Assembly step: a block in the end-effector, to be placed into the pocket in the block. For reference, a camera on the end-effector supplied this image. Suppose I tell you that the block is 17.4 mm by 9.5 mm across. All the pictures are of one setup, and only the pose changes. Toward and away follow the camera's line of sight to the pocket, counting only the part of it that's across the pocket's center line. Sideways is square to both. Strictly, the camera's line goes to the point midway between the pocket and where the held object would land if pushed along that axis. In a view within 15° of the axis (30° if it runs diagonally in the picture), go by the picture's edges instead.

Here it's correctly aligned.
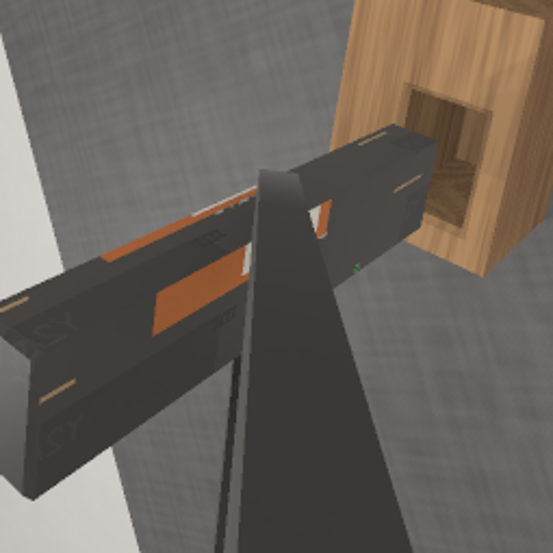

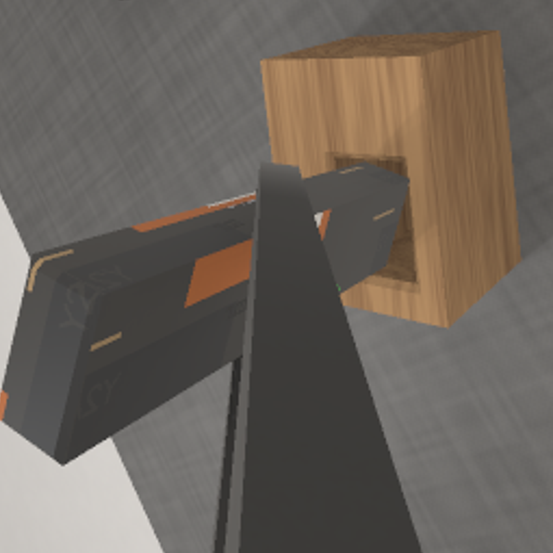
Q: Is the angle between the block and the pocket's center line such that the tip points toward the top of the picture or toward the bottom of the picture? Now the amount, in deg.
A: down, 2.6°
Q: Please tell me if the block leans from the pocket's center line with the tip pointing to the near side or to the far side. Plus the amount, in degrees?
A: far side, 14.3°
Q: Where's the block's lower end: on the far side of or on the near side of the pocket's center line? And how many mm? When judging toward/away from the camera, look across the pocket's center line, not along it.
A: near side, 4.3 mm
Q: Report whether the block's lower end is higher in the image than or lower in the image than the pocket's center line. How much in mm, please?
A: higher, 0.7 mm
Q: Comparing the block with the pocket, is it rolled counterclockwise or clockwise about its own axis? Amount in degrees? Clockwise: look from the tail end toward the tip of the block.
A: clockwise, 18.0°

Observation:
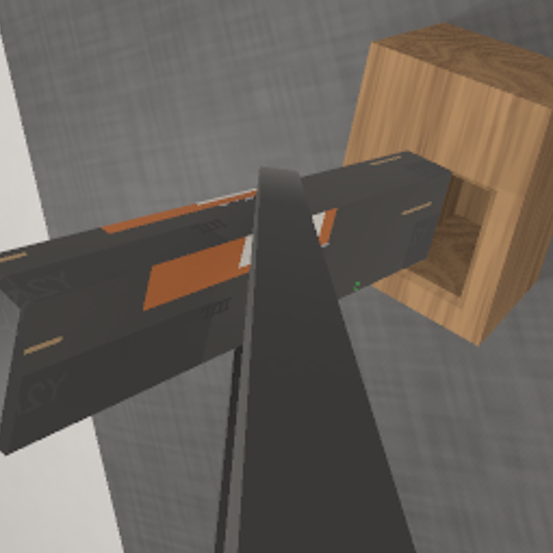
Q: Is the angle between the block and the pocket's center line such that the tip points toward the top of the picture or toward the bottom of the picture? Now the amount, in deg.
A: down, 6.9°
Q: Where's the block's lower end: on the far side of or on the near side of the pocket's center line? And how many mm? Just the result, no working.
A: near side, 8.7 mm
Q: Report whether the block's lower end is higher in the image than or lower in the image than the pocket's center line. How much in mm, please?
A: higher, 5.8 mm
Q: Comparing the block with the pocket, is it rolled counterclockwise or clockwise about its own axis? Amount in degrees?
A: counterclockwise, 0.8°

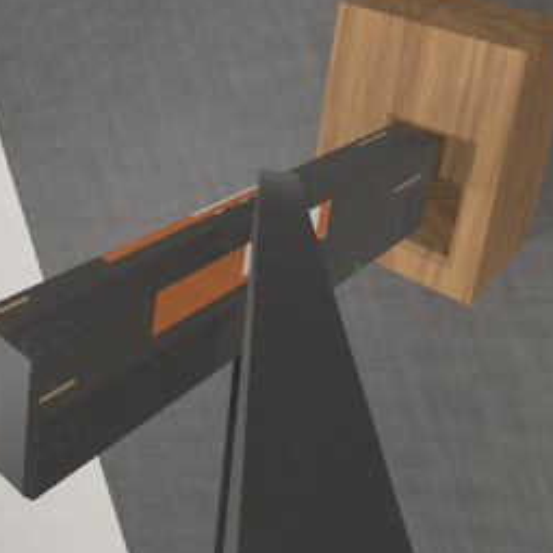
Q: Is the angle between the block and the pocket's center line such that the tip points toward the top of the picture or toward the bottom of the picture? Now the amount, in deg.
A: down, 2.8°
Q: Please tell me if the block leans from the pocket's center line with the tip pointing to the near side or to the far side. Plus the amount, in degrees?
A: near side, 0.2°
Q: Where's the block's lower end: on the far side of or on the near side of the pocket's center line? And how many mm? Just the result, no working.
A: near side, 4.7 mm
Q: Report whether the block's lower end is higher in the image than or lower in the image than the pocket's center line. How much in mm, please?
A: higher, 3.4 mm
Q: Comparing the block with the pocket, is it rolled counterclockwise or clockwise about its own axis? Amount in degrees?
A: 0.0°

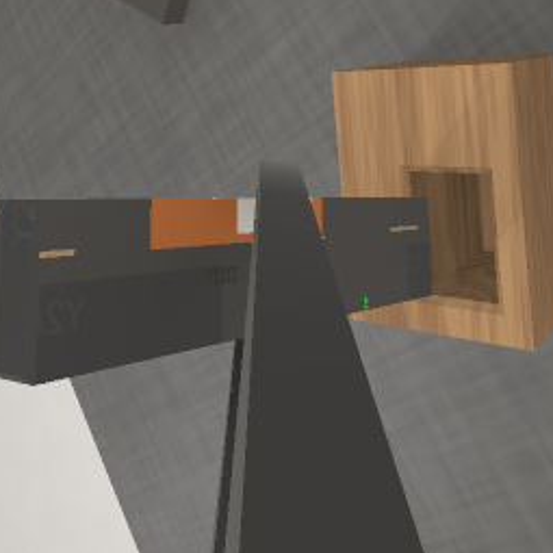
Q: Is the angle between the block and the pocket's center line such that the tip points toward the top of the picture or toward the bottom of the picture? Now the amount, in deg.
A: down, 9.6°
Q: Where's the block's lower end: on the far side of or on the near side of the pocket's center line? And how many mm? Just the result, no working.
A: far side, 4.1 mm
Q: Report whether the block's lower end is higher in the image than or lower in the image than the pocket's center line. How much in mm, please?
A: higher, 2.4 mm
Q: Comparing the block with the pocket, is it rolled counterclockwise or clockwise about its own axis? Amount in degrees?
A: counterclockwise, 3.1°

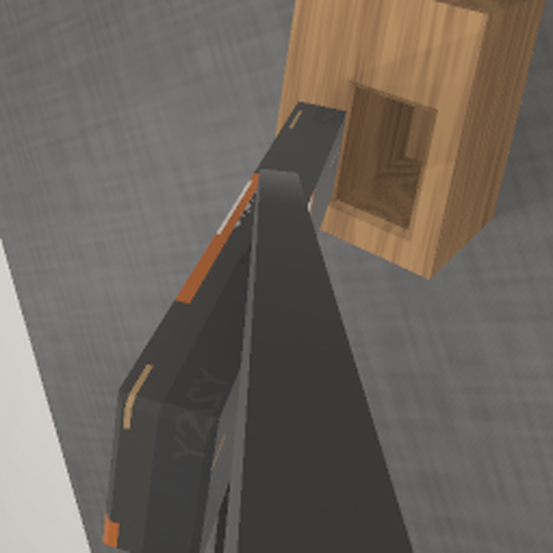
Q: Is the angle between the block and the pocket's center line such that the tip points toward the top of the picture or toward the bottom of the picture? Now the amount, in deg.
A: up, 14.9°
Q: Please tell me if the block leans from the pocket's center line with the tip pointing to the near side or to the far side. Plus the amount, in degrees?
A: far side, 16.2°
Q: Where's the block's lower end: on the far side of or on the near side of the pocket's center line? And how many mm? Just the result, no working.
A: far side, 8.9 mm
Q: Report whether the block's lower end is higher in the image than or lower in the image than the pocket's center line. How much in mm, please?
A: higher, 7.8 mm
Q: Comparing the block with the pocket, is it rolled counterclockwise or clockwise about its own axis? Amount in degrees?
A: 0.0°

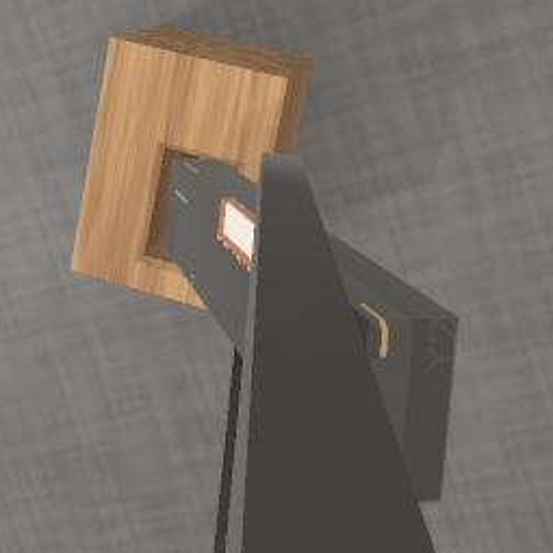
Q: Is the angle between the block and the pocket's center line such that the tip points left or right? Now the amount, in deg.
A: left, 29.9°
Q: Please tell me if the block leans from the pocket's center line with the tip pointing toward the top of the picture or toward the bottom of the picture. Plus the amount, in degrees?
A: down, 3.7°
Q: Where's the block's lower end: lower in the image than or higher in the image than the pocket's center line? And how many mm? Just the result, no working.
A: higher, 5.1 mm
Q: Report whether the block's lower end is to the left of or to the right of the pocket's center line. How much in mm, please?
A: right, 3.0 mm
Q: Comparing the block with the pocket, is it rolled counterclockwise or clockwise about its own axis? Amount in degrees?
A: counterclockwise, 5.7°

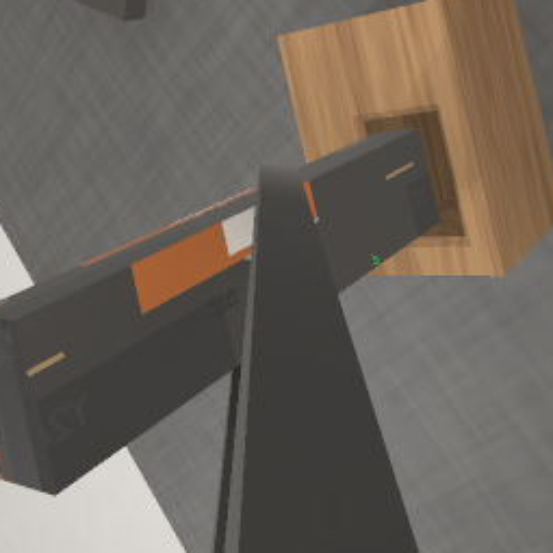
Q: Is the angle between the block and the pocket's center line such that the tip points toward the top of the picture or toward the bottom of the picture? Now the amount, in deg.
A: down, 0.2°
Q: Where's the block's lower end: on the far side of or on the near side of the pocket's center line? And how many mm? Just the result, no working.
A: near side, 2.9 mm
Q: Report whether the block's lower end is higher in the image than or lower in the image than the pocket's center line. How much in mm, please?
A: higher, 0.5 mm
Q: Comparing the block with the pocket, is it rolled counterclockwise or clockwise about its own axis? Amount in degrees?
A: 0.0°
